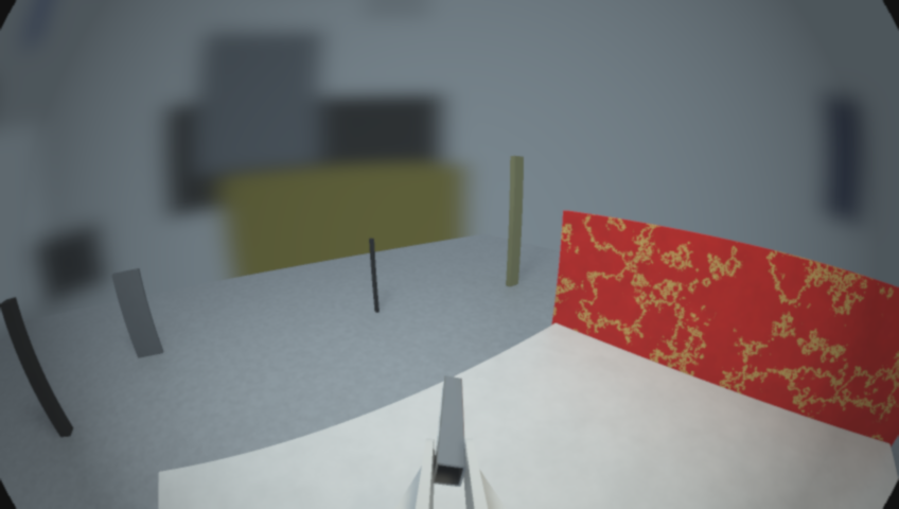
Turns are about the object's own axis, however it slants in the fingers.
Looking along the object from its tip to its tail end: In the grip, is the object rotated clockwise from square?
no
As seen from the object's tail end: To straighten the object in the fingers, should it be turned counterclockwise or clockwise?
counterclockwise
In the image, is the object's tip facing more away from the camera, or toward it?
away
